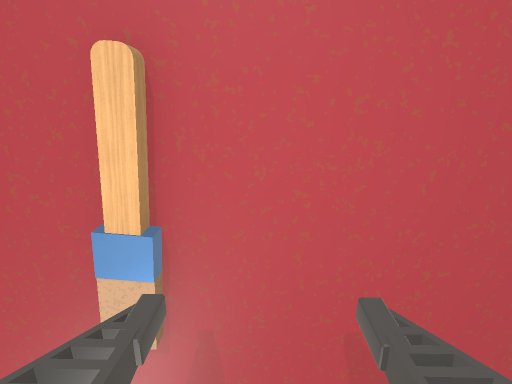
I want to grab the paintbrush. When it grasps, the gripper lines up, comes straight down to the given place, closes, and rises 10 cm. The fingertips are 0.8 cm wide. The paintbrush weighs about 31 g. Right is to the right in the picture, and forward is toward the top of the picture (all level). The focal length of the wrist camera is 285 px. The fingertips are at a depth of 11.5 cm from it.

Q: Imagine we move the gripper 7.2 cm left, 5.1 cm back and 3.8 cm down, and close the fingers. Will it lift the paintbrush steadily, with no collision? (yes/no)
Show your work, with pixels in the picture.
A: Open fingertips: (73, 332) and (203, 334)
Their height above the table: 0.5 cm
Way in: clear.
The fingers overlap it by 0.7 cm from their tips.
Width at the pads: 3.0 cm
Once gripped, the pads press on it head-on.
Weight: about 31 g
Center of mass: (127, 229), 6.8 cm horizontally from the middle of where it's gripped
The pads can hold that.
Answer: yes

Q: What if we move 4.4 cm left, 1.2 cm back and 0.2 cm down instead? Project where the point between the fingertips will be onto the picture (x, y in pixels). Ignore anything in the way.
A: (158, 325)

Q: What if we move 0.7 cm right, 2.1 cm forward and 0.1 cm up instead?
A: (279, 263)

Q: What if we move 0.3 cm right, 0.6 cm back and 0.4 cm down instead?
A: (267, 312)

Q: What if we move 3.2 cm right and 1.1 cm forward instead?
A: (341, 283)
